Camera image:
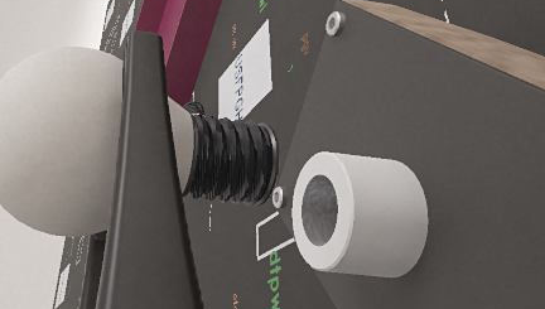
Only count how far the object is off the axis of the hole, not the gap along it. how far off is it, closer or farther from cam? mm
closer, 19 mm
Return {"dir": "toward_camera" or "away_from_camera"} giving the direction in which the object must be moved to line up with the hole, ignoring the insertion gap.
{"dir": "away_from_camera"}
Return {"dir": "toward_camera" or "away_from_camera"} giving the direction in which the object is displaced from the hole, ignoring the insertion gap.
{"dir": "toward_camera"}
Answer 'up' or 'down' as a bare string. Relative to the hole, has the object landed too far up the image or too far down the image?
up
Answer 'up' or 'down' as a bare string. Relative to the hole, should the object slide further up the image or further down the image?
down
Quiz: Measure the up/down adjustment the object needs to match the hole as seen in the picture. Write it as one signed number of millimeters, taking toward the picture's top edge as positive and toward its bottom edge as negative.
-7 mm
